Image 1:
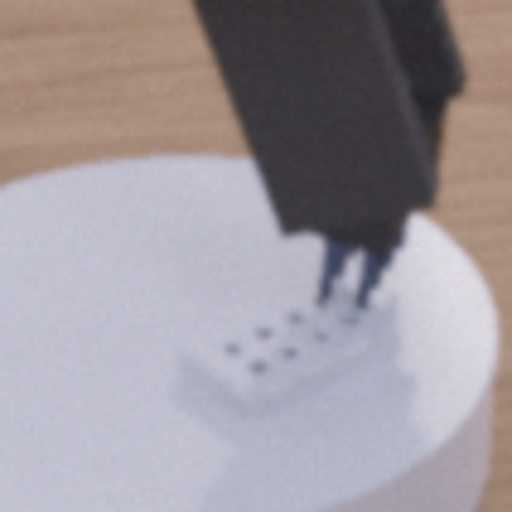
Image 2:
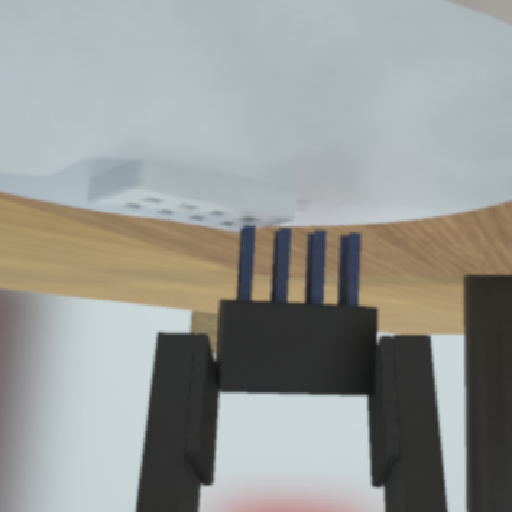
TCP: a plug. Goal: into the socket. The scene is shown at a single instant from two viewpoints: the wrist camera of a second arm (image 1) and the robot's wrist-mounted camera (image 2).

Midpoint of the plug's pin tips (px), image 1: (362, 271)
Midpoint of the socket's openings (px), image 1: (292, 333)
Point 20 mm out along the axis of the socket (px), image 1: (292, 198)
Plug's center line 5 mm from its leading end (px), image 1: (367, 239)
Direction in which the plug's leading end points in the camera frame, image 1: [-0.16, 0.82, 0.55]
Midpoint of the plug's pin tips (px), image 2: (299, 230)
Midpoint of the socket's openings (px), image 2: (193, 213)
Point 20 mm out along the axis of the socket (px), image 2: (181, 362)
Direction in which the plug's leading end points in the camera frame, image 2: [0.05, -0.99, 0.14]
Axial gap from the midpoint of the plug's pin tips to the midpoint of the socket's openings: 0.6 mm
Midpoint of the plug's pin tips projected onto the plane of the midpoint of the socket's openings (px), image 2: (299, 226)
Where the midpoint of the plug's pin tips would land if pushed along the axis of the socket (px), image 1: (362, 274)
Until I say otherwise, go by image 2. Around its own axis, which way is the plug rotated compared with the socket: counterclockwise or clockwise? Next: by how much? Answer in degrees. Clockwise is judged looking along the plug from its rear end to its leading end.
28.9° counterclockwise
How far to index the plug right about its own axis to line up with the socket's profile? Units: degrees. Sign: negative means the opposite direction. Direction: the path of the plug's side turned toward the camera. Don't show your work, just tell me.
28.9
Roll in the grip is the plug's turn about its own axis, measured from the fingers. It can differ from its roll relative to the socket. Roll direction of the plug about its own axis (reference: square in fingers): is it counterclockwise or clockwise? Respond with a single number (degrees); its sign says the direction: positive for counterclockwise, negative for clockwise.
-10.0
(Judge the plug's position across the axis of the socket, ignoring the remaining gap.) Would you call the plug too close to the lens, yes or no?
No
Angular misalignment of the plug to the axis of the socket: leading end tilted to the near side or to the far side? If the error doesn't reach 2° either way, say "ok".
Near side
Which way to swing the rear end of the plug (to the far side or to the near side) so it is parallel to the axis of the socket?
Near side
